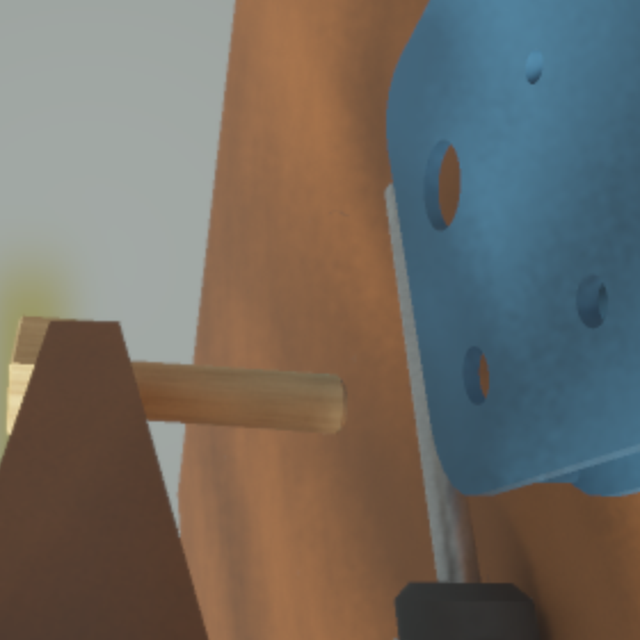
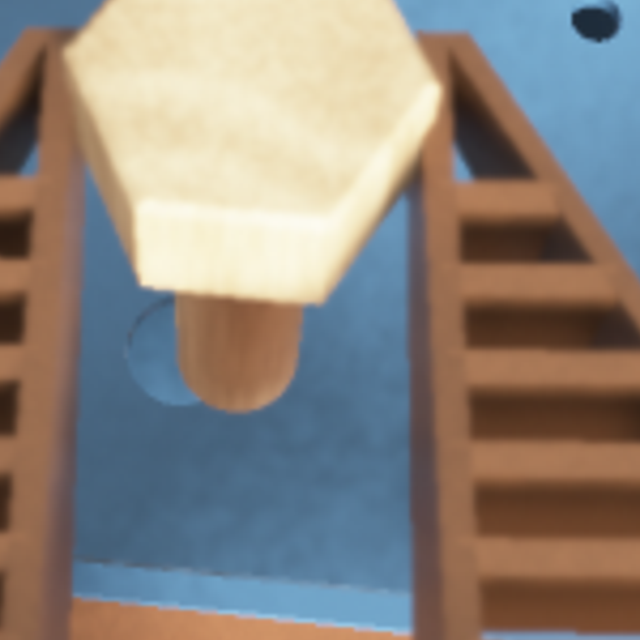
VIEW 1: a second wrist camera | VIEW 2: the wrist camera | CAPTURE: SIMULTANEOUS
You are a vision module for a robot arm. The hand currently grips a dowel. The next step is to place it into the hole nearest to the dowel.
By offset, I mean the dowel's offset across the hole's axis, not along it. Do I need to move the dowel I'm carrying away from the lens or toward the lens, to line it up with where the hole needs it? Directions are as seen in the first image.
I need to move it away from the lens.
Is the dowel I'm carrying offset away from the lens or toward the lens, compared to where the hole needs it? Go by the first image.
It's offset toward the lens.
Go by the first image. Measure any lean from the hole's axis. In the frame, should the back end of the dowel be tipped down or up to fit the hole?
down
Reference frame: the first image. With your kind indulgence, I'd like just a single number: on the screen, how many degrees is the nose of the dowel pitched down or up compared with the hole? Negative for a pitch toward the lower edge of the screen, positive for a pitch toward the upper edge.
-4°
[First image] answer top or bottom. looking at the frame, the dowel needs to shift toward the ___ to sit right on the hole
top
